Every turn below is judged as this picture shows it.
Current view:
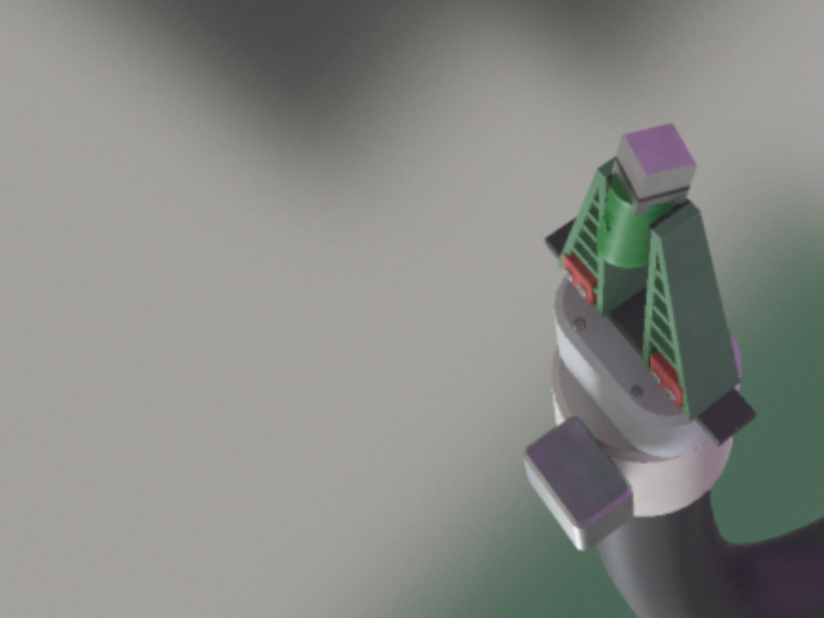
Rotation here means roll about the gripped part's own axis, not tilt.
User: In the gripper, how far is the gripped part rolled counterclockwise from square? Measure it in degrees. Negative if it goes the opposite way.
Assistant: -14
